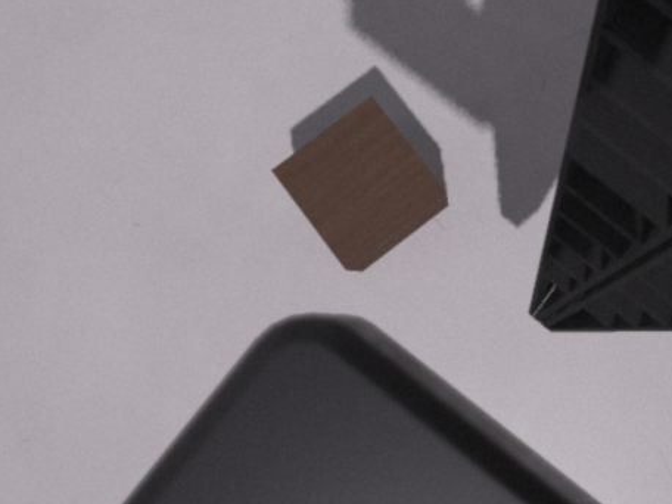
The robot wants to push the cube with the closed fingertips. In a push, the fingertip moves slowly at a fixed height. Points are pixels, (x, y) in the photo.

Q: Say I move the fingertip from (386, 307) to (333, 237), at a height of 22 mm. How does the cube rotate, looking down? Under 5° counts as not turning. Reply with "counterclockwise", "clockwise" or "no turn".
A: clockwise
